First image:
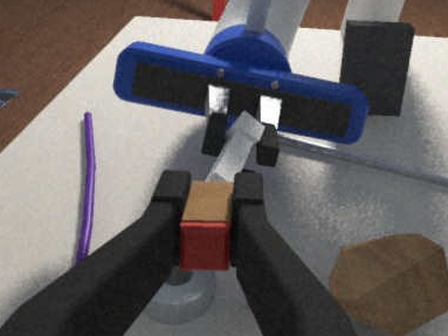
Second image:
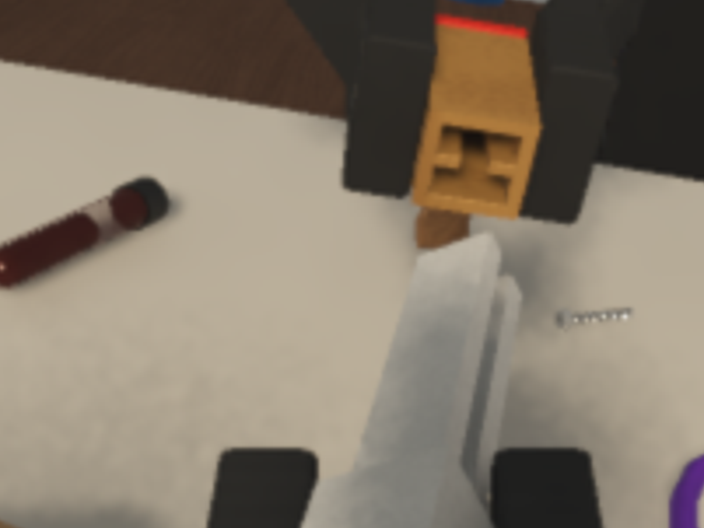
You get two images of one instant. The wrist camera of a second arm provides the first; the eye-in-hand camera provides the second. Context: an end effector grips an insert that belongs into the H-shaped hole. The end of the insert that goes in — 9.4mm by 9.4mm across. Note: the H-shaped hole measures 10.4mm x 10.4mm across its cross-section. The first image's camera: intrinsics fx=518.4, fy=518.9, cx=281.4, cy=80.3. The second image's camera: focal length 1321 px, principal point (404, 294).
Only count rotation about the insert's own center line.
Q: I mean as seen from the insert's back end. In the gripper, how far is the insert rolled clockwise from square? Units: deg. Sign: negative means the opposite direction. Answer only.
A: -26
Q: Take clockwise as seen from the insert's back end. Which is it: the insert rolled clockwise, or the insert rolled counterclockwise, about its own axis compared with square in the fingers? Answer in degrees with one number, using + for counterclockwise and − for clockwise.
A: +26
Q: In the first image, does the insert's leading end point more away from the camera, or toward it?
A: Toward
